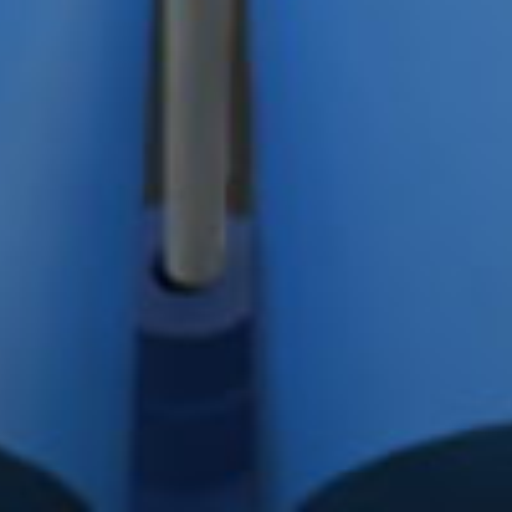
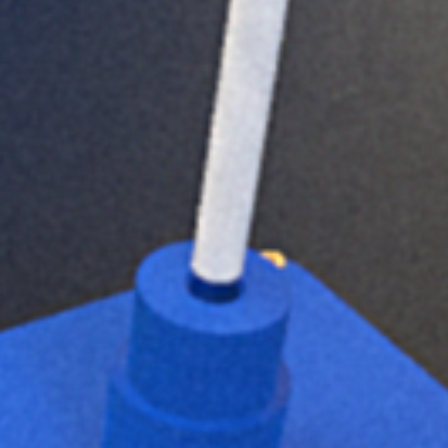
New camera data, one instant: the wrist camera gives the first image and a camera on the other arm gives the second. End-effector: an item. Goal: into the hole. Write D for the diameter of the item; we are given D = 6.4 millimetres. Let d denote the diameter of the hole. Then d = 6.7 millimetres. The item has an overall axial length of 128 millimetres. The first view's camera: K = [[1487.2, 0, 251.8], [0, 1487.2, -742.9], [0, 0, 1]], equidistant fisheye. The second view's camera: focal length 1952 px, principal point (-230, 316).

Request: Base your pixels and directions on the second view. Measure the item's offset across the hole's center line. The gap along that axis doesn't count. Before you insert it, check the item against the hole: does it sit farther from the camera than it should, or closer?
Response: Farther
